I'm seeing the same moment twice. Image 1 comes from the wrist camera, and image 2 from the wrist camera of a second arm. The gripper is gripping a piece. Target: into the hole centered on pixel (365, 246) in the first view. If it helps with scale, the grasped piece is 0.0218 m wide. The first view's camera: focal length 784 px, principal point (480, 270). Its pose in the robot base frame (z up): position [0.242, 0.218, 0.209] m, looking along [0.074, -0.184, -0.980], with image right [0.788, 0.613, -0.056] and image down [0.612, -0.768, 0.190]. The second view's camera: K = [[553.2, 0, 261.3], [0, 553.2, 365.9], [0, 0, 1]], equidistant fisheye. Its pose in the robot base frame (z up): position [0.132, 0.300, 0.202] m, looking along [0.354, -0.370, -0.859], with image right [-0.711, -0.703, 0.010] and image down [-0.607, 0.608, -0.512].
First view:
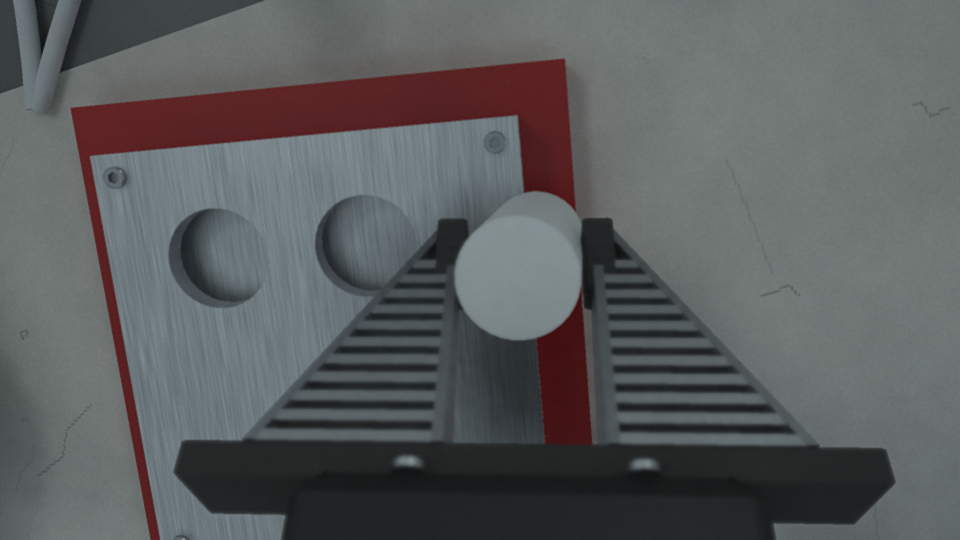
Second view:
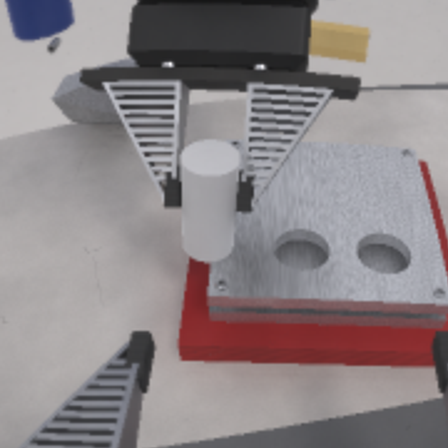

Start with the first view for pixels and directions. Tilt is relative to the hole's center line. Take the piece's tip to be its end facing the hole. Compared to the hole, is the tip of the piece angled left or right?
Right.
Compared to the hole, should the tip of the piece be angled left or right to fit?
Left.
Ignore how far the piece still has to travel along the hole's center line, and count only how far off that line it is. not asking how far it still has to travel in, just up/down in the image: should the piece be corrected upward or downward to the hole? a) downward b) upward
a
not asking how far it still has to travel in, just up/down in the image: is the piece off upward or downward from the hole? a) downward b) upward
b
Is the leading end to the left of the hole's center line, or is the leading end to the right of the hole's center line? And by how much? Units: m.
0.040 m right
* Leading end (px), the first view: (536, 239)
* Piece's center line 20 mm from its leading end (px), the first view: (529, 253)
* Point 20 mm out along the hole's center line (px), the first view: (346, 261)
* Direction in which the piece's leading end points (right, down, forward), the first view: [0.14, -0.18, 0.97]
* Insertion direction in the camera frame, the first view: [0.06, -0.19, 0.98]
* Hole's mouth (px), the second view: (301, 249)
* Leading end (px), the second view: (208, 242)
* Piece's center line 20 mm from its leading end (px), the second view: (209, 209)
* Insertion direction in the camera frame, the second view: [-0.01, 0.51, 0.86]
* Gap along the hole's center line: 0.001 m
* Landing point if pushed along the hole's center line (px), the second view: (208, 244)
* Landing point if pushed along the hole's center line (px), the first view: (535, 238)
